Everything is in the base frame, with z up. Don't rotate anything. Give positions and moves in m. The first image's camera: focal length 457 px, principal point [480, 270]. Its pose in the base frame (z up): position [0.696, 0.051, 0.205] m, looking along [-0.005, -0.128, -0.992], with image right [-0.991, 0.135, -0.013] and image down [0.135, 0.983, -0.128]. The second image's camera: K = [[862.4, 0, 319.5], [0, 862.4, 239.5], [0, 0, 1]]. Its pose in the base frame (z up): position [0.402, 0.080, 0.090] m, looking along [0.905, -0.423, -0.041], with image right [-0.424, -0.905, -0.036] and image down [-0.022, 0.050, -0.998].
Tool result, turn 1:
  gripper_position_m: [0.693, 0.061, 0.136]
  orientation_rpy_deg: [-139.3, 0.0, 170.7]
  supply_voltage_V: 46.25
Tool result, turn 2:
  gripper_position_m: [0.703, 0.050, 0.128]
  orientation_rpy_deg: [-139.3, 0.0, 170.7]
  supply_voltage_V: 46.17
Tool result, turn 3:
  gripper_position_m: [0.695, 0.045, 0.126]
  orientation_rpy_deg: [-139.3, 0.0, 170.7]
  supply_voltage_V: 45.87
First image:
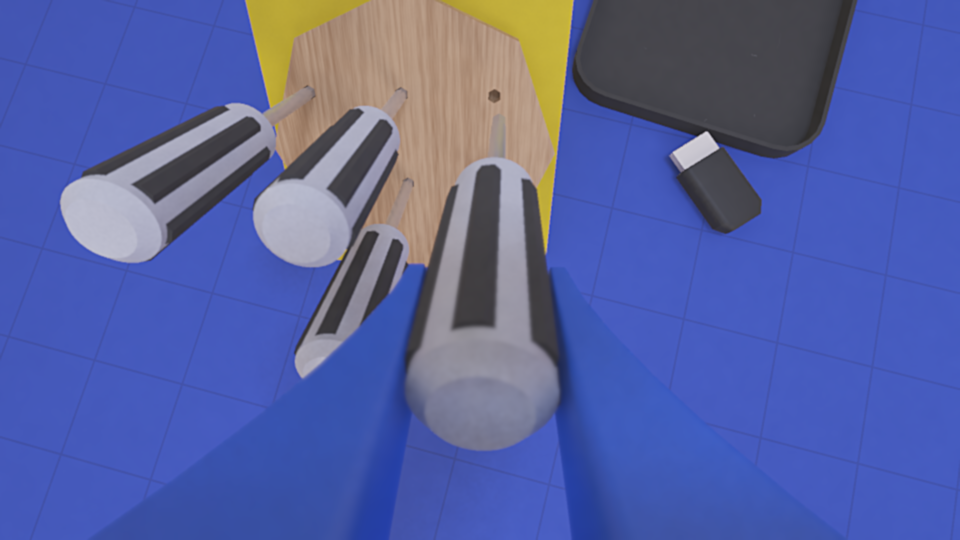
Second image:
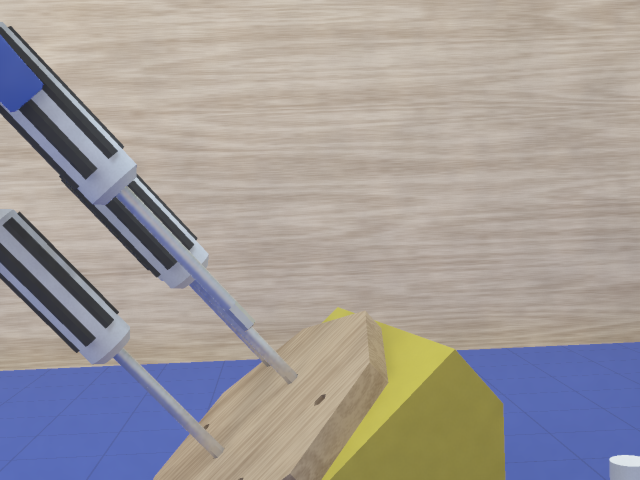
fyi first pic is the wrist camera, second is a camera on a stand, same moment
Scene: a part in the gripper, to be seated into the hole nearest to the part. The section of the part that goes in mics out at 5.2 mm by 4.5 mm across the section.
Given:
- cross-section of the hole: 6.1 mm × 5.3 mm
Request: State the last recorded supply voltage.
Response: 45.87 V

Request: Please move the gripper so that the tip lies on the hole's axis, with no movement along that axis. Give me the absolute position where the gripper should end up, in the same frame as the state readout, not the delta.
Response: [0.697, 0.045, 0.126]

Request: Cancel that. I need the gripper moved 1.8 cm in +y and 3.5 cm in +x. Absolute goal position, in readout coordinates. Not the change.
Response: [0.730, 0.063, 0.126]

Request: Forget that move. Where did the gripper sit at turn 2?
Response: [0.703, 0.050, 0.128]
